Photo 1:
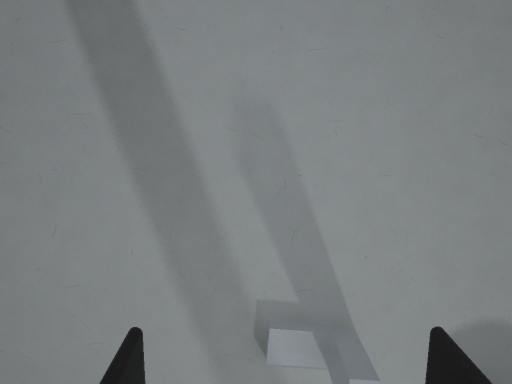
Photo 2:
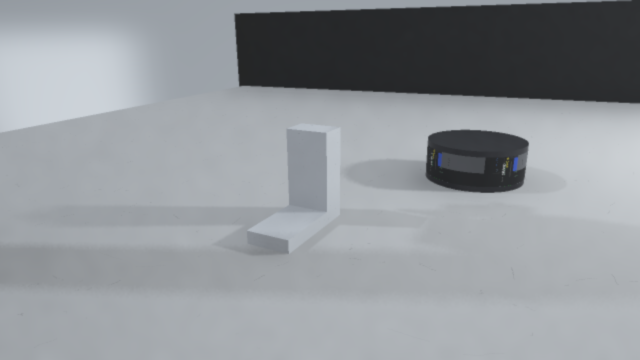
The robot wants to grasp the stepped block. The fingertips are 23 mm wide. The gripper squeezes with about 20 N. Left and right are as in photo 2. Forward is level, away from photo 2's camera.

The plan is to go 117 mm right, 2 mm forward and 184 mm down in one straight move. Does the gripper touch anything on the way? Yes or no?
No
